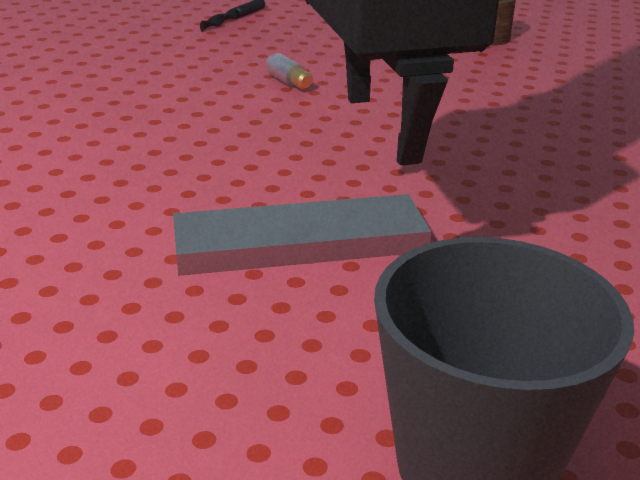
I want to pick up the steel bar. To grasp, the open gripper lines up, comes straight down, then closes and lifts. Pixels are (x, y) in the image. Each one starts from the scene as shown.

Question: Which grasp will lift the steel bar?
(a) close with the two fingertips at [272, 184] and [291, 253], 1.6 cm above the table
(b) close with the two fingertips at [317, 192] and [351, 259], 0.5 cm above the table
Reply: (b)

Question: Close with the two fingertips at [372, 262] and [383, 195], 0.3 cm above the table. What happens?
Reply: It swings in the fingers, since they grip too far from its center of mass.

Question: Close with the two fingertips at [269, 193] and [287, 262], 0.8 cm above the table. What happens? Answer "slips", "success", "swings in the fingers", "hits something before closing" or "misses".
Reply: success

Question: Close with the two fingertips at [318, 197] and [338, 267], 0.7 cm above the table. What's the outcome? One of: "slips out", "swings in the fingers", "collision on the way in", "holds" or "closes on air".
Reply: holds

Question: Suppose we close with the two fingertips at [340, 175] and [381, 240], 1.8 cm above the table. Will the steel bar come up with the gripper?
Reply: No

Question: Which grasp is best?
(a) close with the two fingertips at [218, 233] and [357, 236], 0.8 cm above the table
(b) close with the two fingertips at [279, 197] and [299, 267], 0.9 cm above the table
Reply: (b)

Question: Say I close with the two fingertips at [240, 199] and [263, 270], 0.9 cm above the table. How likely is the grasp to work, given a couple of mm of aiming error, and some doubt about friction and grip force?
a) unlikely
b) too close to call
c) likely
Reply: c
